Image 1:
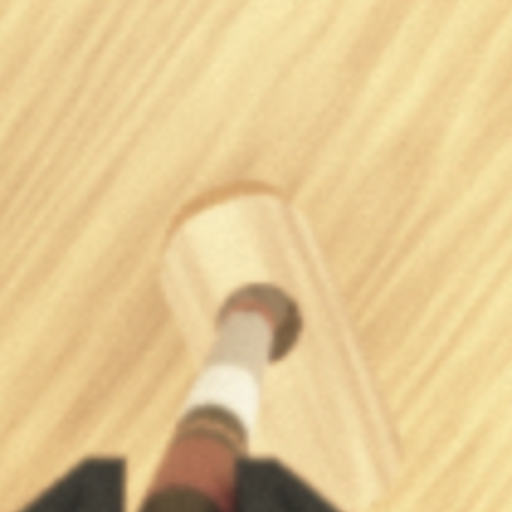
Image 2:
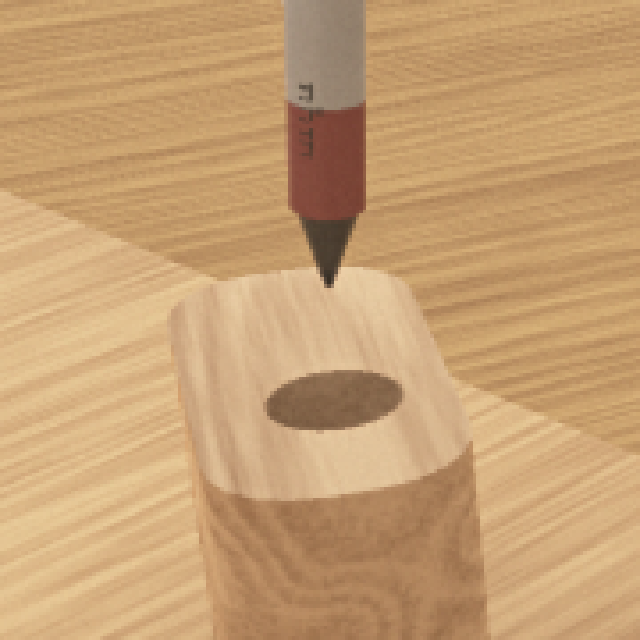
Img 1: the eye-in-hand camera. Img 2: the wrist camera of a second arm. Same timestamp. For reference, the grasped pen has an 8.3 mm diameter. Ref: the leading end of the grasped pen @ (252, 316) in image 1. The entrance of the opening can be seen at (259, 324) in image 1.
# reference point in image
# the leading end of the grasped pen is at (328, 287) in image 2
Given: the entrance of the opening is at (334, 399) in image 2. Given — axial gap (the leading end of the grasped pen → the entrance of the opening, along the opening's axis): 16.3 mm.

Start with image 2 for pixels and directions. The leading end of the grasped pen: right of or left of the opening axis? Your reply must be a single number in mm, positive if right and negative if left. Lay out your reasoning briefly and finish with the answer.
Leading end at (328, 287), opening at (334, 399)
Gap along the axis ≈ 16.3 mm
Pushed straight in, it lands at (343, 415)
Its miss has a component of 7.1 px right
Scale that way ≈ 9.07 px/mm
Offset = 7.1 / 9.07 = 0.8 mm
Answer: 0.8

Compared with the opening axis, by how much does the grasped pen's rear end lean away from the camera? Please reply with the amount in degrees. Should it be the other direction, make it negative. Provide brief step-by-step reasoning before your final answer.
Leading end at (328, 287)
20 mm back along its center line: (326, 120)
If it were straight, that would be at (309, 118)
The difference has a component of 2.5 px closer to the camera
At about 3.23 px/mm, that's 2.5 / 3.23 = 0.8 mm
Its rear end leans asin(0.8 / 20) = 2° that way, so its leading end points farther from the camera
Answer: -2

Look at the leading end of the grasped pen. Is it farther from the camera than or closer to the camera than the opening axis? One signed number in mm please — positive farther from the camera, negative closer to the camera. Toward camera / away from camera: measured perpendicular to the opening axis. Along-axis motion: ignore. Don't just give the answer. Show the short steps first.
Leading end at (328, 287), opening at (334, 399)
Gap along the axis ≈ 16.3 mm
Pushed straight in, it lands at (343, 415)
Its miss has a component of 16.9 px closer to the camera
Scale that way ≈ 3.91 px/mm
Offset = 16.9 / 3.91 = 4.3 mm
Answer: -4.3
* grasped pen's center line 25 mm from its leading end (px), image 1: (244, 339)
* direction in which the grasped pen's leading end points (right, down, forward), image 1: [0.09, -0.07, 0.99]
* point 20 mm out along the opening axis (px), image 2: (316, 242)
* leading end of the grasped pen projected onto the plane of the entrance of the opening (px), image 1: (247, 302)

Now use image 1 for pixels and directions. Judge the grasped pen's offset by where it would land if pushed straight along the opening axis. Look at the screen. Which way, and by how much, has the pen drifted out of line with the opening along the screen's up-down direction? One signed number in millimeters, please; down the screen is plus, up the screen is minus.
-3.9 mm

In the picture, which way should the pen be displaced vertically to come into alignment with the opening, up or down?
Down
